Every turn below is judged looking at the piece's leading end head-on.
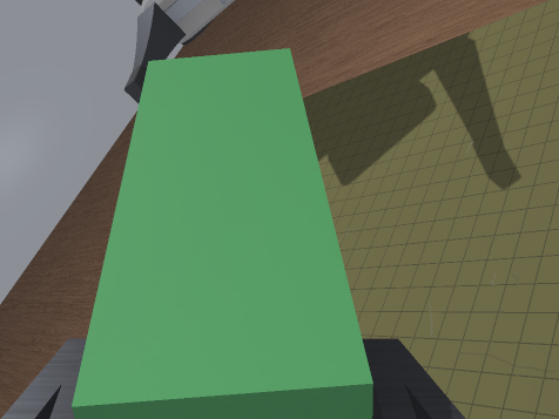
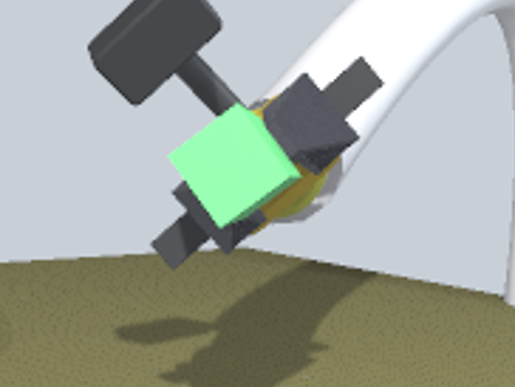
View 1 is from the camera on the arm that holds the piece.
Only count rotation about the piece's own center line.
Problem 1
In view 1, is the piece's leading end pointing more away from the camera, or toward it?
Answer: Away
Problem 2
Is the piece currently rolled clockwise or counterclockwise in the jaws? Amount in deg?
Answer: 5° clockwise
